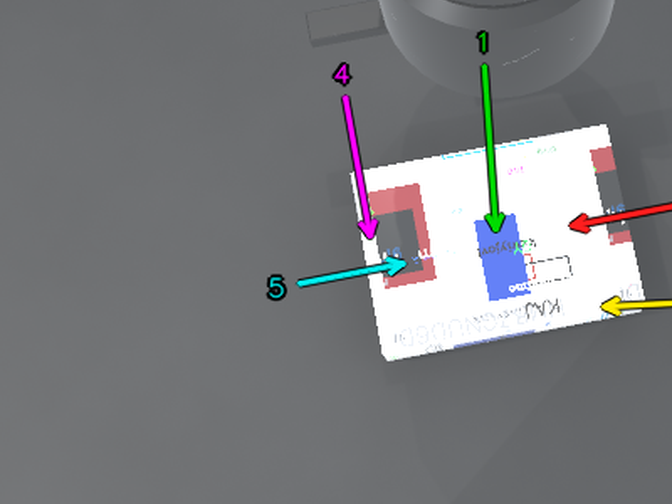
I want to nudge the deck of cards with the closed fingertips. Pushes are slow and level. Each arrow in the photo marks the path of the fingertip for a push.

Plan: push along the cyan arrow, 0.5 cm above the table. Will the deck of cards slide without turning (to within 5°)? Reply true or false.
true
